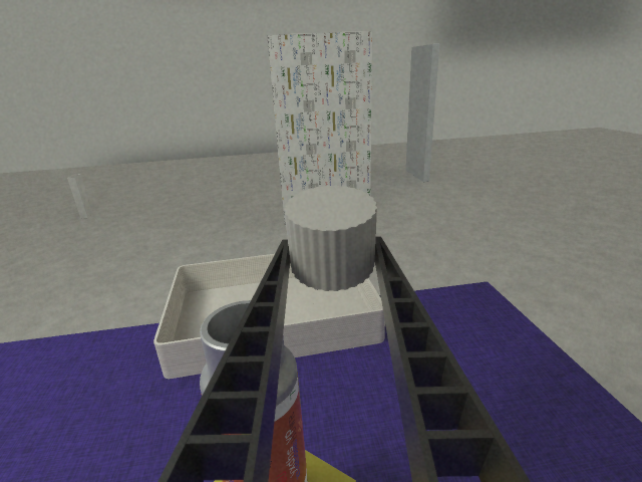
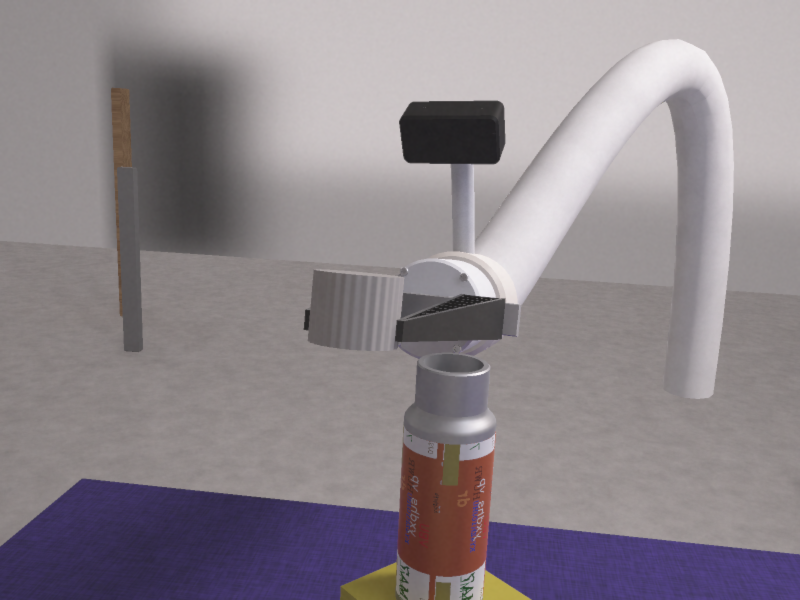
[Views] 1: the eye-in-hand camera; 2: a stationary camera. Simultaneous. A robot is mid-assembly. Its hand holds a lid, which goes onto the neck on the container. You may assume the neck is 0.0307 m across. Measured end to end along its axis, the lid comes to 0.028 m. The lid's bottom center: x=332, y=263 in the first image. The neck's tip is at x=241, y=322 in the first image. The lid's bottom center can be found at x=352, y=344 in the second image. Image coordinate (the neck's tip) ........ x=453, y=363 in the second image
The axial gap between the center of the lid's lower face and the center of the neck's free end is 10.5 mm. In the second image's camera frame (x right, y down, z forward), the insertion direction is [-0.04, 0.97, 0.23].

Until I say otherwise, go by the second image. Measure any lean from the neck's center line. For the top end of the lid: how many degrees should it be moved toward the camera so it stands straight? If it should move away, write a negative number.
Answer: +9°
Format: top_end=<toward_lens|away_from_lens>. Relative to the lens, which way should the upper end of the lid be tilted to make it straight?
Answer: top_end=toward_lens
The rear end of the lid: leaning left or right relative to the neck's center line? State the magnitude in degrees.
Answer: Right, 2°
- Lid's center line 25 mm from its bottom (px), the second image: x=358, y=281
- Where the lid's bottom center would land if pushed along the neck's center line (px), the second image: x=352, y=369
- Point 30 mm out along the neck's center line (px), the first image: x=229, y=251
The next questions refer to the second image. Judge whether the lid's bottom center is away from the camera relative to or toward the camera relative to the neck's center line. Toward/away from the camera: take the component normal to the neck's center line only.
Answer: Toward
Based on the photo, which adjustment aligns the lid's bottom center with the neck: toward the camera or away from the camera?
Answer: Away
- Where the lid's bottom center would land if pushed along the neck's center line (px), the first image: x=333, y=284
